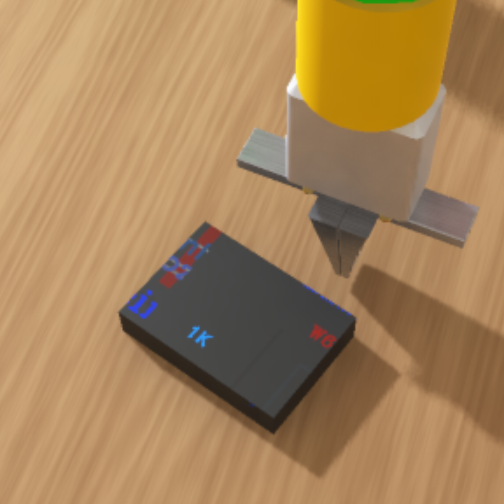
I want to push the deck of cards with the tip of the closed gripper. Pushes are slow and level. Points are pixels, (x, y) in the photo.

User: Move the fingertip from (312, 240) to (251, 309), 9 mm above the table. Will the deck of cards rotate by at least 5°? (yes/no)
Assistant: no
